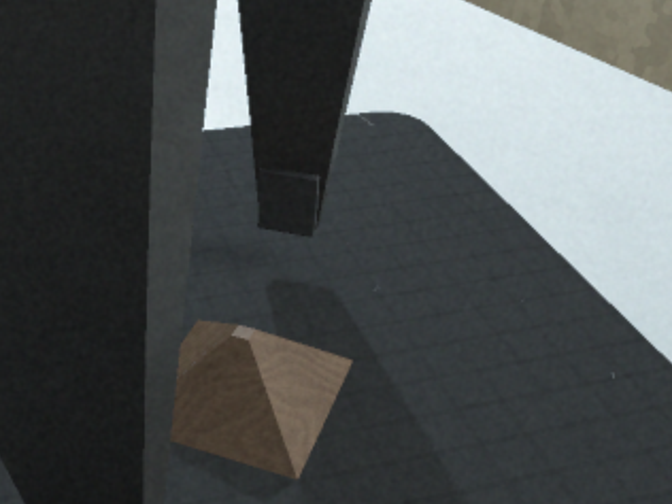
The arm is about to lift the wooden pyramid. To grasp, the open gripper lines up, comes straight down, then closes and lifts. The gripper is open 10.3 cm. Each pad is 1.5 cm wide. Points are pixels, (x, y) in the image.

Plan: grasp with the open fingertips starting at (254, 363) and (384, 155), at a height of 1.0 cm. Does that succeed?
No
